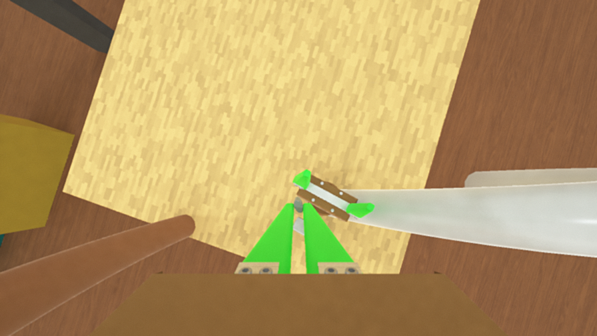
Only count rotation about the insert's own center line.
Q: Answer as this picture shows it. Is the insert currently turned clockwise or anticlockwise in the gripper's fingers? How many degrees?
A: anticlockwise, 24°
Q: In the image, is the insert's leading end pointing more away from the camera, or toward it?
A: away
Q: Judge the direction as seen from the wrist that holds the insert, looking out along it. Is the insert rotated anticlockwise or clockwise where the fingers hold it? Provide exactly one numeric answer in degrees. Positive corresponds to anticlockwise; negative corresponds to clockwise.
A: 24
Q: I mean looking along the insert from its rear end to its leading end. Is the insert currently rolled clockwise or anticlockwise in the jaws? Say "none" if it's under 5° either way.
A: anticlockwise
